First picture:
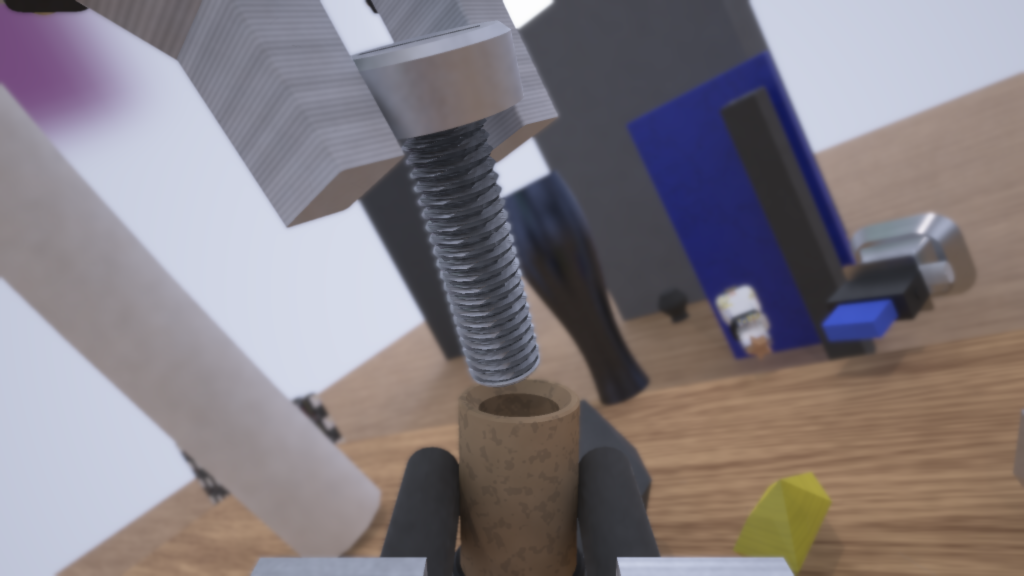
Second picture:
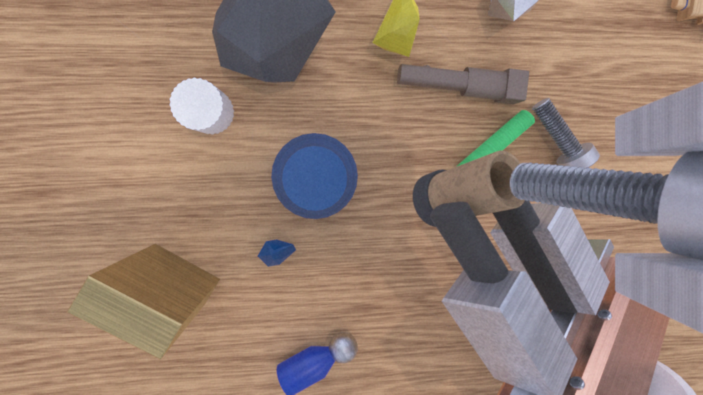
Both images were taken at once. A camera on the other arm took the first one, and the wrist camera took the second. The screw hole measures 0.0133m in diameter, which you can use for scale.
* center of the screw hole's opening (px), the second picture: [508, 178]
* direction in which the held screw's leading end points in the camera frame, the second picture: [-0.46, -0.15, 0.88]
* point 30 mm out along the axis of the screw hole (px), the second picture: [605, 150]
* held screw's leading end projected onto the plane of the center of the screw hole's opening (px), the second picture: [507, 184]
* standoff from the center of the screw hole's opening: 5 mm
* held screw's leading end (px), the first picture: [505, 366]
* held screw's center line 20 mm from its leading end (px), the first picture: [476, 254]
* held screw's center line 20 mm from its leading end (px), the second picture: [587, 189]

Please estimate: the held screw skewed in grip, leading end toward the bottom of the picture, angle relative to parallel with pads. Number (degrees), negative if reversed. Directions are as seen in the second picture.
-9
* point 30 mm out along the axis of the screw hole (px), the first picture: [519, 211]
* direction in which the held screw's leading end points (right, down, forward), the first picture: [0.21, 0.87, 0.45]

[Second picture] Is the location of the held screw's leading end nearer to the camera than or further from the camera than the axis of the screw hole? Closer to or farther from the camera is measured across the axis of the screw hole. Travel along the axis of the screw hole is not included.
nearer

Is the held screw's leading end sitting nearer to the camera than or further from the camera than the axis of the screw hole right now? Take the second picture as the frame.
nearer
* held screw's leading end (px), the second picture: [521, 180]
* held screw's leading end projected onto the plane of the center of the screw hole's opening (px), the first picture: [505, 398]
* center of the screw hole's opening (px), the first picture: [518, 396]

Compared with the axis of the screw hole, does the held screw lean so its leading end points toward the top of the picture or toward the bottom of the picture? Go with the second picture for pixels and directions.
up

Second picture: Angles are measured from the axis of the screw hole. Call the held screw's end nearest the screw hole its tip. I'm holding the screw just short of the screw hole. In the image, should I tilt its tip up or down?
Down

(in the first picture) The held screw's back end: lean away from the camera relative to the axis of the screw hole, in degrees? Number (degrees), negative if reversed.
-17

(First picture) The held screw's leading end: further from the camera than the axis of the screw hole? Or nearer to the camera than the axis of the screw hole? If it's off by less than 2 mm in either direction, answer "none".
none

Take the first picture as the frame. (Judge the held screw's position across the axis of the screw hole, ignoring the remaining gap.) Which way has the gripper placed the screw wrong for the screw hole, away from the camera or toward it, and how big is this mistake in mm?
Toward the camera, 1 mm.
